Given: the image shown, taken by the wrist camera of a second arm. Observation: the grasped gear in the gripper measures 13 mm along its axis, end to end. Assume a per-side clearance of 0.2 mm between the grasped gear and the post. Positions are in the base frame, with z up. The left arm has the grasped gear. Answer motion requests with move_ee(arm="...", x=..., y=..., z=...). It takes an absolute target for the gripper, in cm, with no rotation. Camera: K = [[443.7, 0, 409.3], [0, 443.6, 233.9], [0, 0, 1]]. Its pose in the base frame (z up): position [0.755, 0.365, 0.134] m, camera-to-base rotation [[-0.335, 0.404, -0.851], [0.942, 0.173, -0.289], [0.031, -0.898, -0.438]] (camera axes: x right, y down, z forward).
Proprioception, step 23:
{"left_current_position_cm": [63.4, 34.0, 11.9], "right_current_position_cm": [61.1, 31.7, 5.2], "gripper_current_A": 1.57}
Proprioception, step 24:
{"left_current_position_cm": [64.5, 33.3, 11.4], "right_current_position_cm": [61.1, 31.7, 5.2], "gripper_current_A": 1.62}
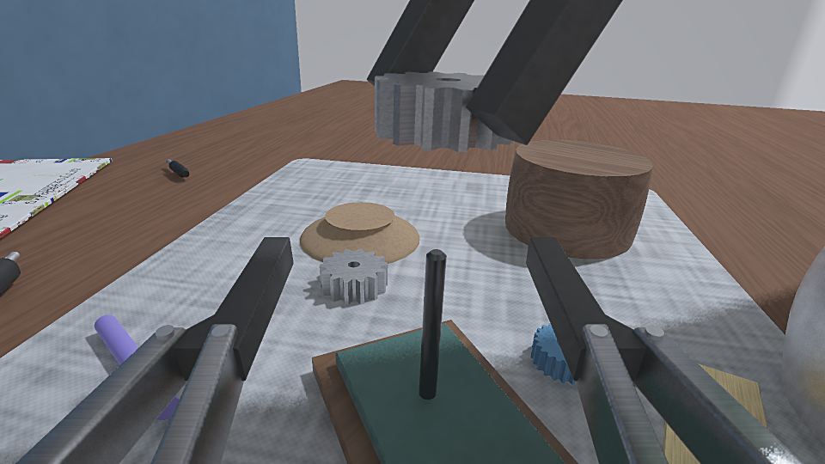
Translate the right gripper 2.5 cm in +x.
move_ee(arm="right", x=63.6, y=31.7, z=5.2)
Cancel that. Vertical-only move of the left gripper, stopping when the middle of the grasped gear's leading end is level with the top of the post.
move_ee(arm="left", x=64.5, y=33.3, z=7.9)
